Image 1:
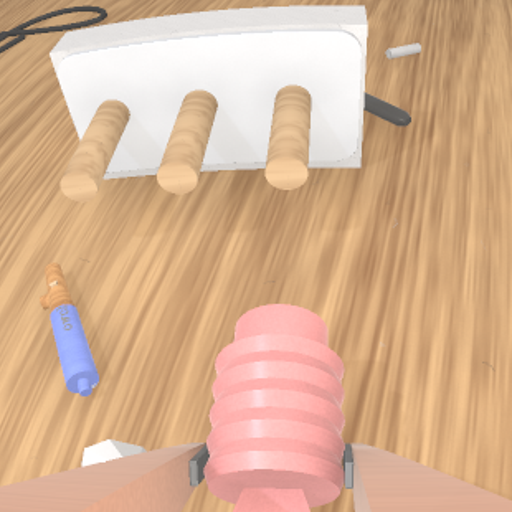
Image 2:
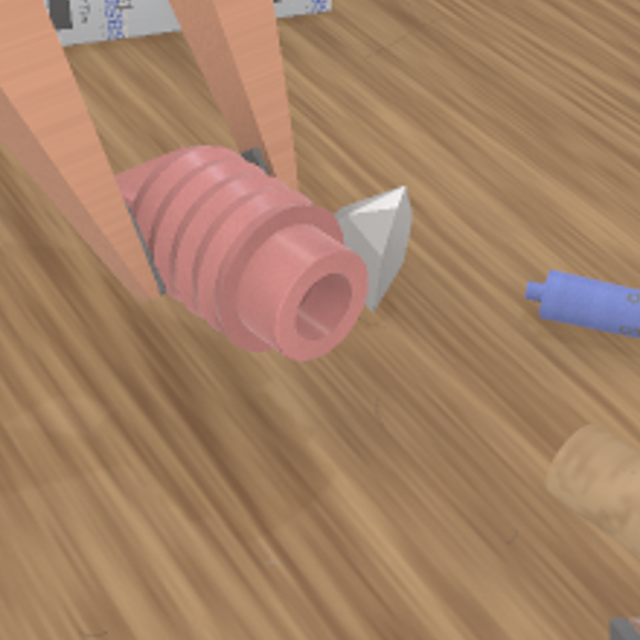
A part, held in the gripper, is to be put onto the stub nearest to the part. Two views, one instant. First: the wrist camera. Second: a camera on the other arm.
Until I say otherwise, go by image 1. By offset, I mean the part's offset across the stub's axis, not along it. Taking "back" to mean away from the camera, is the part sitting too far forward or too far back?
too far back

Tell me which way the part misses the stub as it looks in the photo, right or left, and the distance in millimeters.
Right, 2.2 millimeters

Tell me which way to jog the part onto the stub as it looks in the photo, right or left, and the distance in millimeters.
Left, 2.2 millimeters

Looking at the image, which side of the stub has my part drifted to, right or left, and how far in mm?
Right, 2.2 mm
